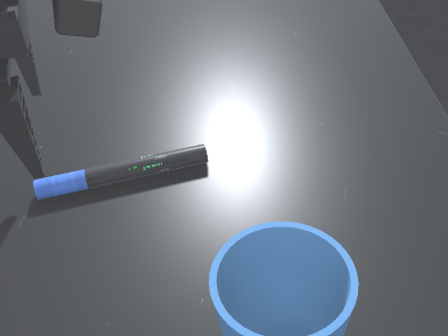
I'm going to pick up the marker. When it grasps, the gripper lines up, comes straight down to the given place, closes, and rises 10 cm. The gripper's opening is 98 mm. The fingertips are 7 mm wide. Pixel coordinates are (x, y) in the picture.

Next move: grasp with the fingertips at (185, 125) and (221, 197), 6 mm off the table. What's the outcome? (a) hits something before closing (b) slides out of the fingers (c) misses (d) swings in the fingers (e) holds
e
